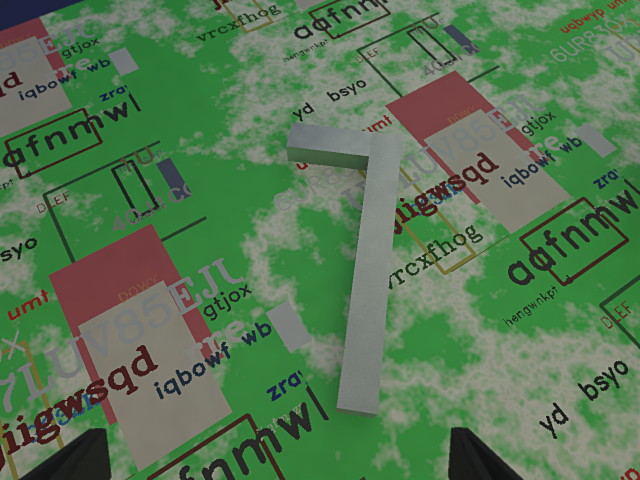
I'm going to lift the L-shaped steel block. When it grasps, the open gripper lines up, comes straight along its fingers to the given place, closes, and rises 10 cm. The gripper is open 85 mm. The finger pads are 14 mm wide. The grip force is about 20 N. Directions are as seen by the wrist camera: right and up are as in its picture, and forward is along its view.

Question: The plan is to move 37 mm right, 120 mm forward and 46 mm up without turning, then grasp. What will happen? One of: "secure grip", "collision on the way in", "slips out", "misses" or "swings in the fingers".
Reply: secure grip

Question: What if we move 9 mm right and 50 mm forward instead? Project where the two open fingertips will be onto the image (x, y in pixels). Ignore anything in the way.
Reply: (198, 389) and (437, 389)

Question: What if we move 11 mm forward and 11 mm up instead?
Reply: (126, 393) and (438, 393)
